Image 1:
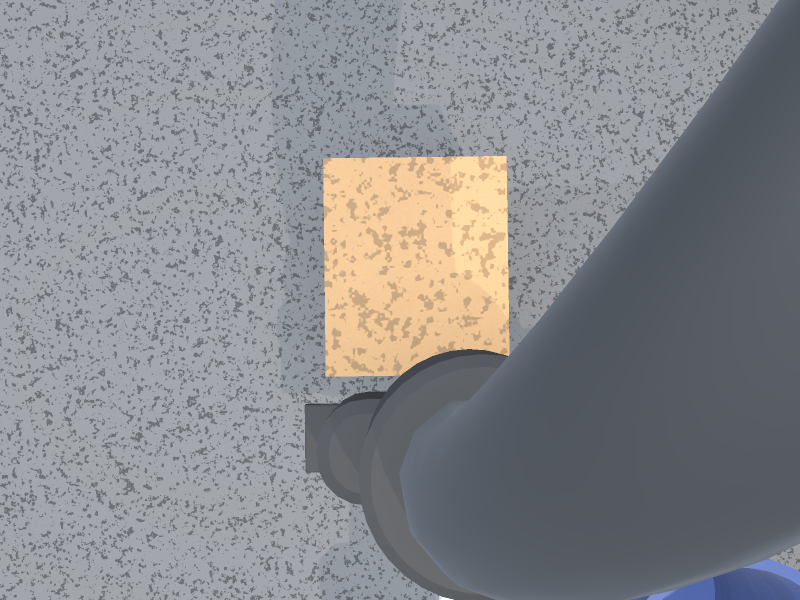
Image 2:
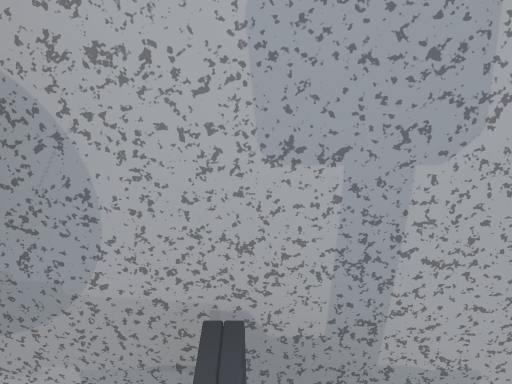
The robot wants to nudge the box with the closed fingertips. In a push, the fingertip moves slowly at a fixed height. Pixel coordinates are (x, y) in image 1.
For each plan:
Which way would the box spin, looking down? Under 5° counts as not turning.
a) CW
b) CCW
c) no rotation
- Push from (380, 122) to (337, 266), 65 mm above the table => b
